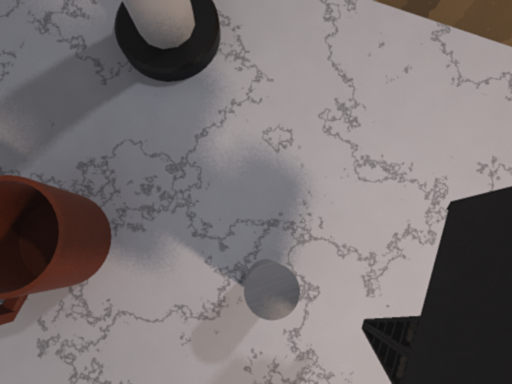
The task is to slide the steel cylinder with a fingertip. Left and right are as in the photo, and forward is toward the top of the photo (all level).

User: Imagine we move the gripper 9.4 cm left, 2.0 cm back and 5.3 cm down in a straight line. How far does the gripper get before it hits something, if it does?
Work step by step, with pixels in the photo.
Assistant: Path of the gripper's tip: (369, 326) to (221, 340)
Height above the table: 8.0 cm to 2.7 cm
Nothing is in the way.
Answer: All the way
